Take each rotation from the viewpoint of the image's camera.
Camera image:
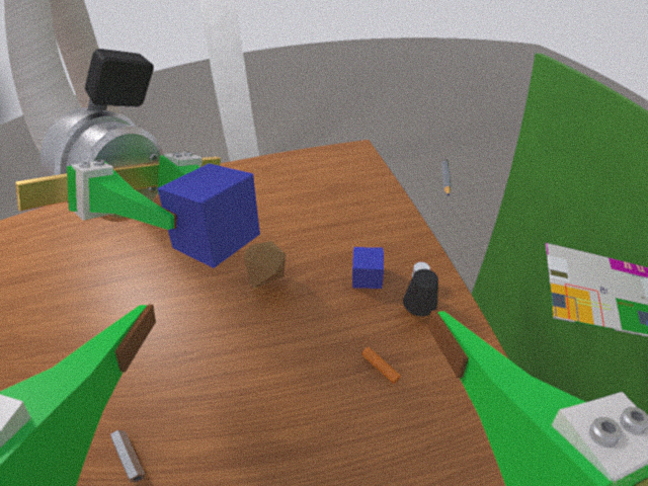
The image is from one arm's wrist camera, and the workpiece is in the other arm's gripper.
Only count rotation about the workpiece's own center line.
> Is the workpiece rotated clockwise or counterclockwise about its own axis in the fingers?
counterclockwise
